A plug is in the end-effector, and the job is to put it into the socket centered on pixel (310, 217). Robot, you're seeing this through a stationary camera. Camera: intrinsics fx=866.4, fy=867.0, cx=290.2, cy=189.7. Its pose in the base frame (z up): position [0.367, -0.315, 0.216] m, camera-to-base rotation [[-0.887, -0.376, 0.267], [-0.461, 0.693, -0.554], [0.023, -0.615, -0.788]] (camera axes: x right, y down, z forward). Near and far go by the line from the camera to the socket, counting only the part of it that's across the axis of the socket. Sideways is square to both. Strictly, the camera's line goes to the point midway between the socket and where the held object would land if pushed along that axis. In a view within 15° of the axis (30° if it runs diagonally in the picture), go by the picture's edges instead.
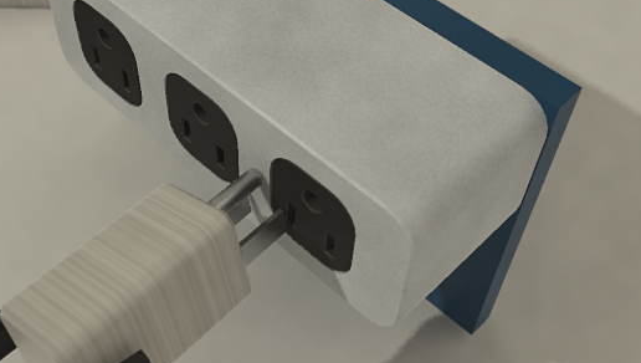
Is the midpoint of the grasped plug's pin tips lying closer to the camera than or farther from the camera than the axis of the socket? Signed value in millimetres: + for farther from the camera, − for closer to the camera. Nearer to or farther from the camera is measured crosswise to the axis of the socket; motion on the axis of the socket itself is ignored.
11.7
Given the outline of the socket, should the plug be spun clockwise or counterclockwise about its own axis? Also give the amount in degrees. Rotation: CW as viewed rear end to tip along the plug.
Clockwise, 16°
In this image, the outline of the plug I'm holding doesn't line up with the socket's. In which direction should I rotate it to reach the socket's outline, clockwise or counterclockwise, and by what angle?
Clockwise, 16°.
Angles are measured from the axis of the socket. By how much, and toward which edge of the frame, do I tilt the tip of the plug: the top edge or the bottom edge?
2° toward the bottom edge
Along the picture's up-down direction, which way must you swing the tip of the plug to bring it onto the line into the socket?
Downward
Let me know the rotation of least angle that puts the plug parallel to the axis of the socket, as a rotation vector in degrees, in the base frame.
[-1, 0, -3]
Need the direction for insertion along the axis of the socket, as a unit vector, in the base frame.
[-0.29, -0.96, 0.00]
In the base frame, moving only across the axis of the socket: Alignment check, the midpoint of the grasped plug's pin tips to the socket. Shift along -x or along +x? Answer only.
-x
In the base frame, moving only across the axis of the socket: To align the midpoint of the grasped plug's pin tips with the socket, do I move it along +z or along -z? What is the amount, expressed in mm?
+z, 5.1 mm
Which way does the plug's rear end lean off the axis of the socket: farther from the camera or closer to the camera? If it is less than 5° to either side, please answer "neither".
neither
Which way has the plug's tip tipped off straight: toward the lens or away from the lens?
Away from the lens, by 2°.
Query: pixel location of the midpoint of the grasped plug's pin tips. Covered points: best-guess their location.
(262, 193)
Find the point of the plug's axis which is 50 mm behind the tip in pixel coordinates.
(102, 325)
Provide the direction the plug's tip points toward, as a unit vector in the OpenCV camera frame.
[0.67, -0.56, 0.49]
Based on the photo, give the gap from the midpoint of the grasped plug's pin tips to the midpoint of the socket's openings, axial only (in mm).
0.5 mm
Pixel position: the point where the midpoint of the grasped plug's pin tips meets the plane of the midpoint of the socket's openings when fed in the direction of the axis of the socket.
(263, 192)
